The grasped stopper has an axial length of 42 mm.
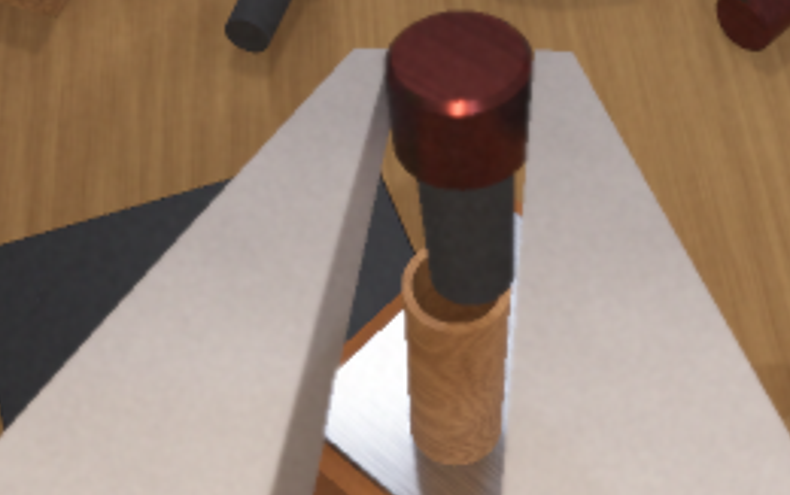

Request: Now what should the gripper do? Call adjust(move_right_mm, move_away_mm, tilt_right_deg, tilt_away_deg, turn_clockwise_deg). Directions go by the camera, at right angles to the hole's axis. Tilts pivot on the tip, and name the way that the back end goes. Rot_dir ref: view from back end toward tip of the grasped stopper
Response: adjust(-2.2, 3.7, 3, -6, 0)
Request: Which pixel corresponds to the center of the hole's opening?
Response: (456, 285)
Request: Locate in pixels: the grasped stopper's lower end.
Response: (472, 271)
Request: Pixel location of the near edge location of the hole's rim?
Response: (455, 324)
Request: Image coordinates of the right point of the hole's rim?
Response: (501, 286)
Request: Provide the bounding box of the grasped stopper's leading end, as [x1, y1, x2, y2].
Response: [429, 238, 515, 305]
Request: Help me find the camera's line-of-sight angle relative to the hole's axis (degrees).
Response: 31
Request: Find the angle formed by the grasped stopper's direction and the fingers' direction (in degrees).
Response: 74
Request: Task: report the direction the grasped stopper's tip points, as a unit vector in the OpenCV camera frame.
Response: [-0.01, 0.73, 0.68]
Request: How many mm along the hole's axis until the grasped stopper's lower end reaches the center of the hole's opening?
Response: 10.2 mm
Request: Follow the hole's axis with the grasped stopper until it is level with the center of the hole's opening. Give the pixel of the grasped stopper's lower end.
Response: (471, 307)
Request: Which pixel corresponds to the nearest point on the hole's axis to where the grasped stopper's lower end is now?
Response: (457, 248)
